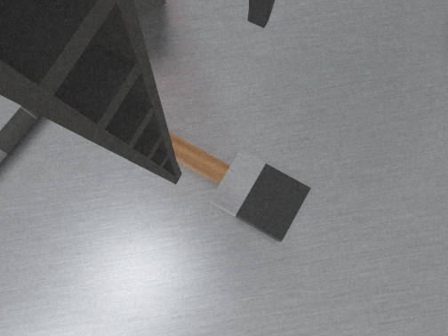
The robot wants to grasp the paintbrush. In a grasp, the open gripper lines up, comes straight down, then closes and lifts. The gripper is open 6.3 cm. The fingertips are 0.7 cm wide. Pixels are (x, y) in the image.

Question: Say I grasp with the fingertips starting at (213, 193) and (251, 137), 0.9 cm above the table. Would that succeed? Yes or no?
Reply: No
